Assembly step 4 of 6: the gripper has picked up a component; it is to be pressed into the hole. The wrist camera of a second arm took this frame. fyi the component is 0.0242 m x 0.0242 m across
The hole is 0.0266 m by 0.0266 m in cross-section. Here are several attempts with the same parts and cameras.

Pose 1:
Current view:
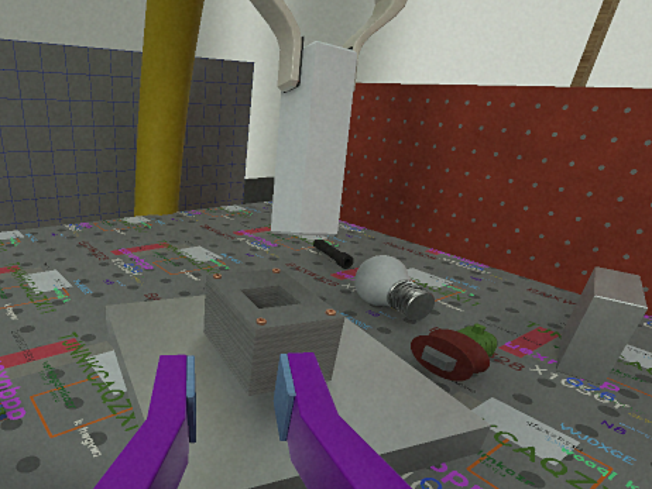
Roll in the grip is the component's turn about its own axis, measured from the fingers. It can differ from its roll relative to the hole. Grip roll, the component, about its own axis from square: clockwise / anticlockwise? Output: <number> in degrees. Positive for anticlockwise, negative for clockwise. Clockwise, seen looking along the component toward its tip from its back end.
+6
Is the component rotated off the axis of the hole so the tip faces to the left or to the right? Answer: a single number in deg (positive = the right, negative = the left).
+3
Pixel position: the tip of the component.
(303, 234)
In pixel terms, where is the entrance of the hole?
(269, 296)

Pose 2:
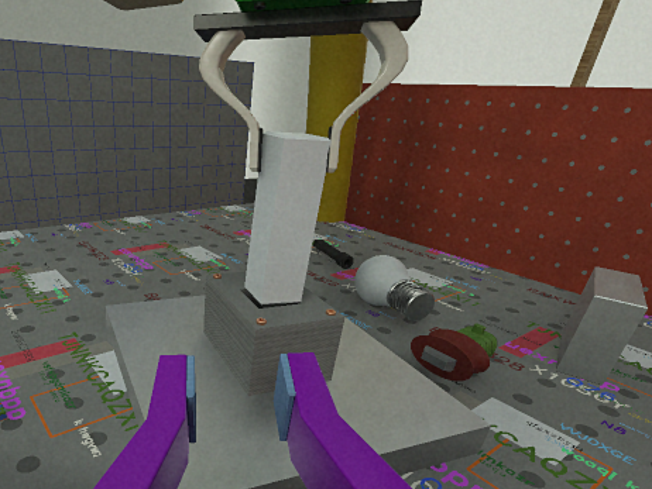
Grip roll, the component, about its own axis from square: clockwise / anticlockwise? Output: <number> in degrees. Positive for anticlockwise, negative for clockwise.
+28
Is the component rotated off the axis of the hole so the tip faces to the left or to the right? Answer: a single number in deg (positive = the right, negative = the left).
-2
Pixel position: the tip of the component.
(271, 295)
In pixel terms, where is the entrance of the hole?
(269, 296)

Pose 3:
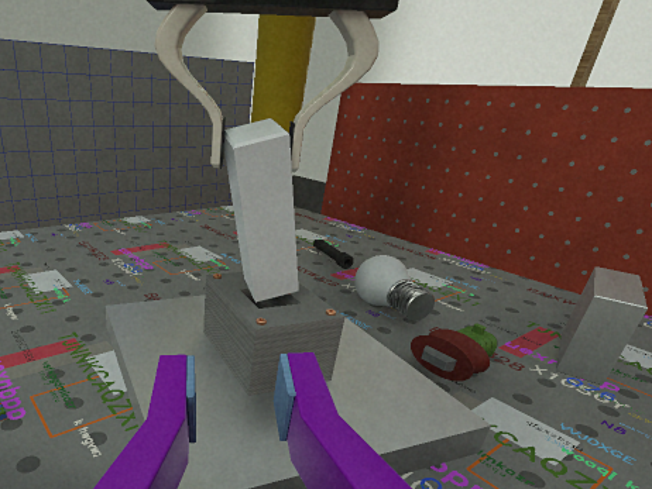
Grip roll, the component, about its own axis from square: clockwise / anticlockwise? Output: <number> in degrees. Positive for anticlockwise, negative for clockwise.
+15
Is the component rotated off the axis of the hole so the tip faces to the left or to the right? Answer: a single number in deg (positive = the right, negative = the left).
+11
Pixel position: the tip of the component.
(270, 286)
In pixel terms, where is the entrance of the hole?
(269, 296)

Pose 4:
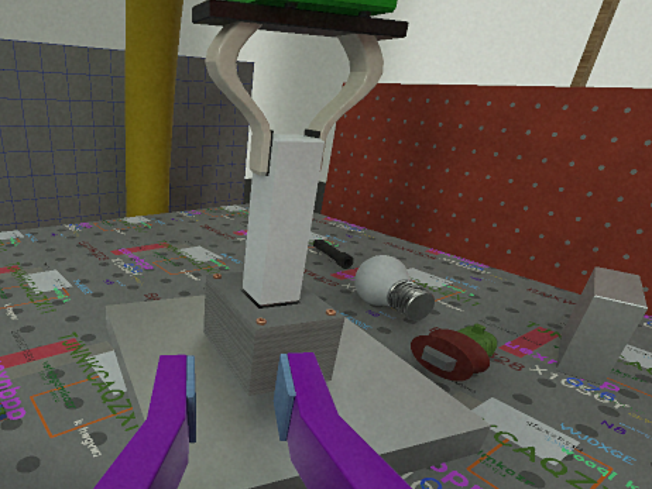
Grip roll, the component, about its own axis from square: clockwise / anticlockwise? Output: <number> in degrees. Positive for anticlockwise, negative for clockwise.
0
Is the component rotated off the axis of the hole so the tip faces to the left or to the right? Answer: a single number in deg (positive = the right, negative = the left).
0
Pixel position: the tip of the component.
(269, 295)
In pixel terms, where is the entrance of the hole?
(269, 296)
